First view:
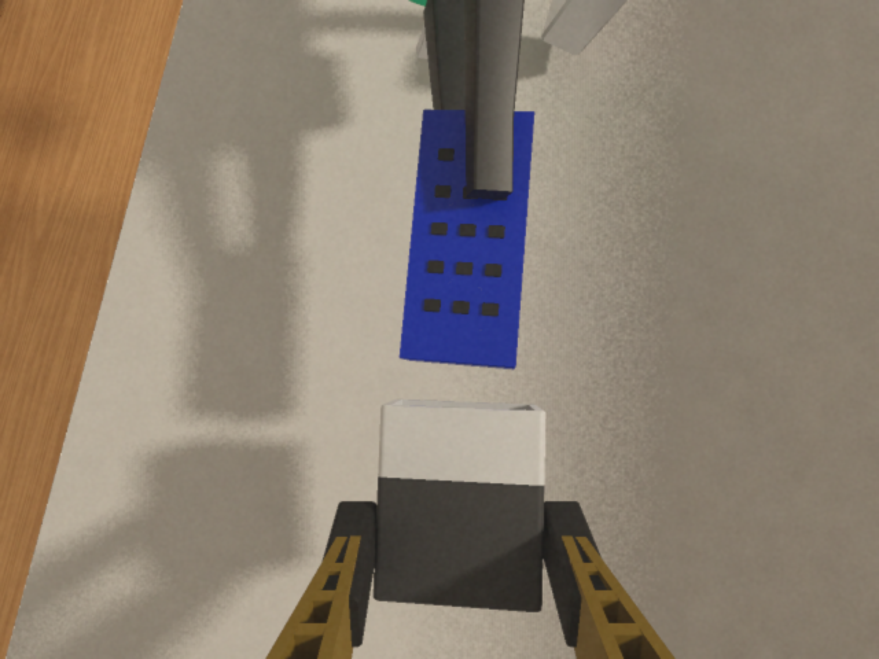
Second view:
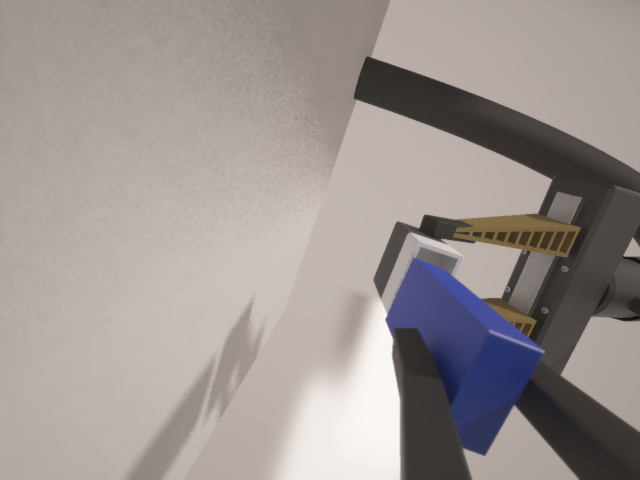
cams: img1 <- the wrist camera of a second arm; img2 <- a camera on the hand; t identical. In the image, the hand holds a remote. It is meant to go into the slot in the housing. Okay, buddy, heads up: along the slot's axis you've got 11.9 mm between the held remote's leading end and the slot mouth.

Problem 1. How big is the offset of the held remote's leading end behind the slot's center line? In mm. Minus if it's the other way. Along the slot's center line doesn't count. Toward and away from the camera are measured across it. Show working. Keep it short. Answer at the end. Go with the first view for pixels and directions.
The first view: leading end at (459, 364), slot at (463, 404)
The second view: leading end at (413, 294), slot at (424, 286)
Let g be the gap along the axis, d the offset away from the first view's camera, and s the offset to the right in the first view
s ≈ -1.8 mm
In the first view it looks 12.5 mm out along the axis: 1.0 g + 0.08 d = 12.5
In the second view it looks 0.1 mm out along the axis: 0.46 g - 0.72 d - 0.52 s = 0.1
Solving: g = 11.8 mm, d = 8.7 mm
=> 8.7
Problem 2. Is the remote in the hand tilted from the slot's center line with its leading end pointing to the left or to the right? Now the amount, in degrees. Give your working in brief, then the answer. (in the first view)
Leading end at (459, 364)
50 mm back along its center line: (472, 210)
If it were straight, that would be at (463, 209)
The difference has a component of 8.3 px to the right
At about 3.09 px/mm, that's 8.3 / 3.09 = 2.7 mm
Its back end leans asin(2.7 / 50) = 3° that way, so its leading end points to the left
=> left, 3°
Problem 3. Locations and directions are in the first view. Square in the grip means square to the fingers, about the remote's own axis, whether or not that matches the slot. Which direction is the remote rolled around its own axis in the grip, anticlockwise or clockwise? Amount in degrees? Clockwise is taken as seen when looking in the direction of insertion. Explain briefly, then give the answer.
Across its leading end, its midline runs from (405, 359) to (514, 369)
Square in the fingers, that would run from (405, 359) to (510, 369)
So it's rolled about 21° clockwise
=> clockwise, 21°
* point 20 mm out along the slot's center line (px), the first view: (465, 337)
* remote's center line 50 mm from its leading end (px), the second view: (448, 342)
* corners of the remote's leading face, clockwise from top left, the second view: (413, 257), (443, 269), (414, 329), (385, 318)
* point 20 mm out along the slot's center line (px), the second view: (436, 302)
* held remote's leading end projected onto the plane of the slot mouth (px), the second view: (408, 285)
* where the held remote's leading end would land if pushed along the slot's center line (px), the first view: (457, 402)
